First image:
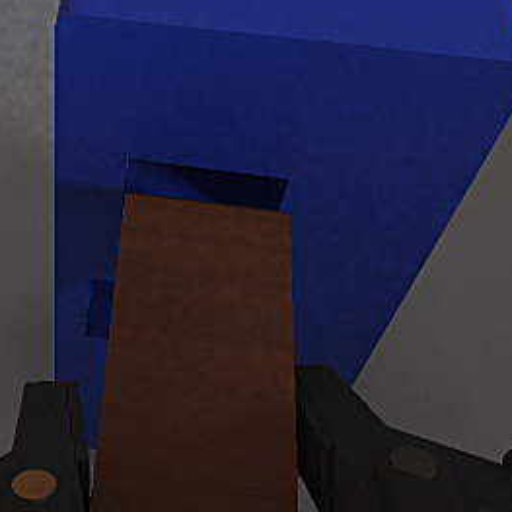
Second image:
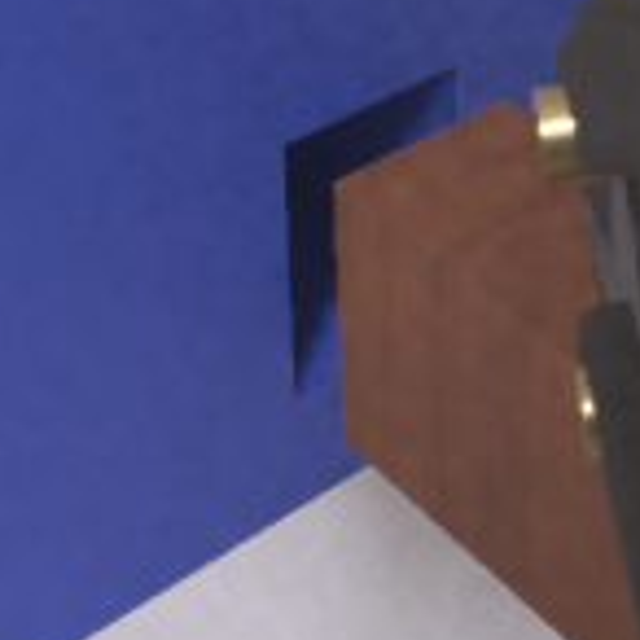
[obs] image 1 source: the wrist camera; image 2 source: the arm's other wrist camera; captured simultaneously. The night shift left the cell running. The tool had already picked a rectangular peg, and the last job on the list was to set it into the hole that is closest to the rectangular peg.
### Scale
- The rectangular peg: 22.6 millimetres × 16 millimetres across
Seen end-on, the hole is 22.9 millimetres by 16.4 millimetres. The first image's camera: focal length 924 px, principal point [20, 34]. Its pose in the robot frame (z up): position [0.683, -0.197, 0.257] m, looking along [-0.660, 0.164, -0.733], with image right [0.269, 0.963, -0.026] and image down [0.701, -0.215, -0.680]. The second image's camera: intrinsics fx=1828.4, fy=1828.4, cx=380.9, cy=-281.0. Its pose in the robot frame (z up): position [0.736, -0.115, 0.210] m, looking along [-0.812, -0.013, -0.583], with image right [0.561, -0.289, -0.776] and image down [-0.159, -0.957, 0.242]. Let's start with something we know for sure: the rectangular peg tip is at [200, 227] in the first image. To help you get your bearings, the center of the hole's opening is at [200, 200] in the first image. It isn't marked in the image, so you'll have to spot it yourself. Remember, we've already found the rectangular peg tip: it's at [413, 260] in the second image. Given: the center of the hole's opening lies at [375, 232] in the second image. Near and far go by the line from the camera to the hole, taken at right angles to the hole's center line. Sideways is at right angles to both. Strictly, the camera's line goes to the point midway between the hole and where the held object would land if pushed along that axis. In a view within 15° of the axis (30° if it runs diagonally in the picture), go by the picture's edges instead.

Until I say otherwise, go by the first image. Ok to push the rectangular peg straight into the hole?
Yes. It's lined up and straight, so push it straight in.
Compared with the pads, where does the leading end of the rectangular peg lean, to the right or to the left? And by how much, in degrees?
13 deg right
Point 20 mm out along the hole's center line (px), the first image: [194, 325]
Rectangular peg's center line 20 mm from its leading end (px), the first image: [194, 359]
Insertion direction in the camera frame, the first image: [0.17, -0.73, 0.67]
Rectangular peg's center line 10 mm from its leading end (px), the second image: [504, 329]
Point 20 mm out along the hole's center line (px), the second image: [558, 370]
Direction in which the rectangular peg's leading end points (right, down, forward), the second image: [-0.63, -0.27, 0.73]
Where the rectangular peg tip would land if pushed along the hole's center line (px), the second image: [374, 231]
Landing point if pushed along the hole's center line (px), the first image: [201, 199]
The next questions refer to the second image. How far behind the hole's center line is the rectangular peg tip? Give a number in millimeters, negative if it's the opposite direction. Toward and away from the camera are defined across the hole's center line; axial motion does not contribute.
-0.2
